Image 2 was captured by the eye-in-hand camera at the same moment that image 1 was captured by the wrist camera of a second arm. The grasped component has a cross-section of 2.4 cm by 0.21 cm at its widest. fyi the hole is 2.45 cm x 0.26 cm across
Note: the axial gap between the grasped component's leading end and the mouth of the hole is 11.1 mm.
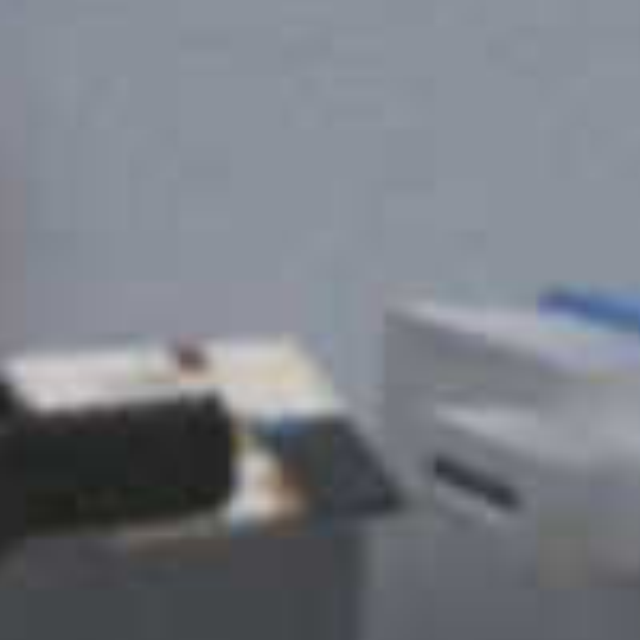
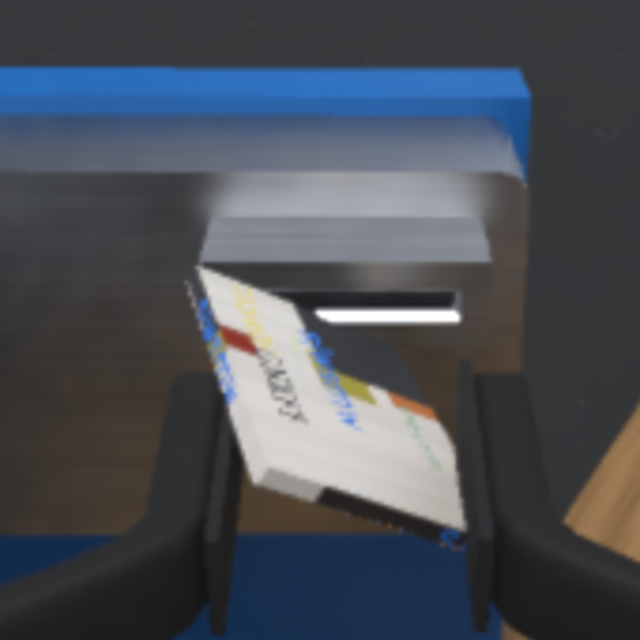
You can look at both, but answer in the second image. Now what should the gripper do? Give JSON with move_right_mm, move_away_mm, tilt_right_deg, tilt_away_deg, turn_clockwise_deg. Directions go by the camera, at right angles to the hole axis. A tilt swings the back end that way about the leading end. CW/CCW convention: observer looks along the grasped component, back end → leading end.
{"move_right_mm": 5.5, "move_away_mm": 4.5, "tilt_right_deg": -16, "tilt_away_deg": -2, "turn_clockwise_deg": -31}
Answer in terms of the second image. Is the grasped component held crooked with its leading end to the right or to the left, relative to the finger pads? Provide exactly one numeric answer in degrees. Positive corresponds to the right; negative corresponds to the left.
-16.1
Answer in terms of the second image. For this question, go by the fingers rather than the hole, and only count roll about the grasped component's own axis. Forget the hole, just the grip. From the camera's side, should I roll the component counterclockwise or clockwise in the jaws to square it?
counterclockwise
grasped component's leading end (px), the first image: (347, 426)
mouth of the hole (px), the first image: (469, 486)
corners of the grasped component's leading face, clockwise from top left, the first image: (293, 340), (411, 499), (403, 516), (287, 357)
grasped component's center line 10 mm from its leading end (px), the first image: (261, 433)
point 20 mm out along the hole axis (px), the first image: (272, 482)
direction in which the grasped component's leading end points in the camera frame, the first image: [0.83, -0.15, 0.53]
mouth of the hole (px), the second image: (346, 304)
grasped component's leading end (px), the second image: (293, 314)
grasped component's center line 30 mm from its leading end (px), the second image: (380, 500)
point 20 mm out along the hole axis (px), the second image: (344, 401)
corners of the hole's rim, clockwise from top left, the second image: (236, 294), (455, 294), (454, 315), (236, 315)
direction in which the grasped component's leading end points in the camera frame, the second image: [-0.30, -0.36, 0.88]
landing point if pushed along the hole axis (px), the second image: (298, 266)
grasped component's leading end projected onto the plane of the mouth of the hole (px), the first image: (454, 429)
